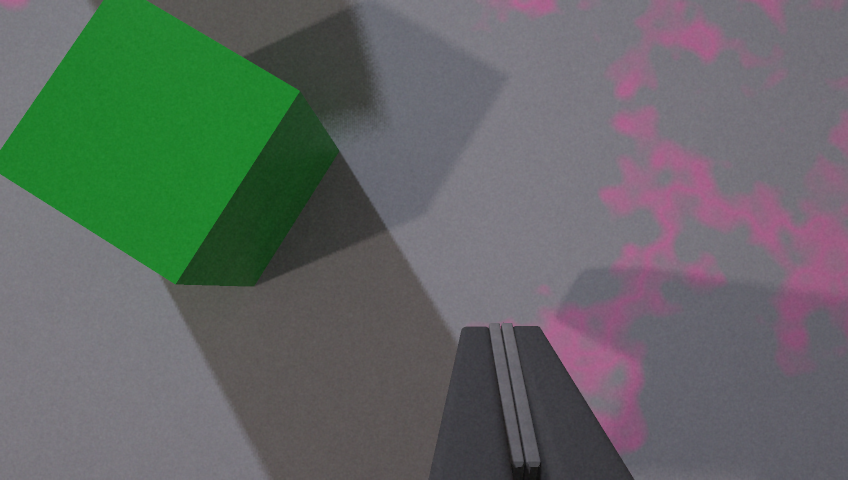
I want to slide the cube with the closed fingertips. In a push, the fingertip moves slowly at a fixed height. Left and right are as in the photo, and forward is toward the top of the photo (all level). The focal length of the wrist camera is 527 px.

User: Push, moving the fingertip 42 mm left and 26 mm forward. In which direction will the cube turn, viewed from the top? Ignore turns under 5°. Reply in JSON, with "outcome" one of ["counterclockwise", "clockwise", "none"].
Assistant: {"outcome": "none"}

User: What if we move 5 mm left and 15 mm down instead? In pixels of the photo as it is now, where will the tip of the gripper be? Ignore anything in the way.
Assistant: [462, 335]
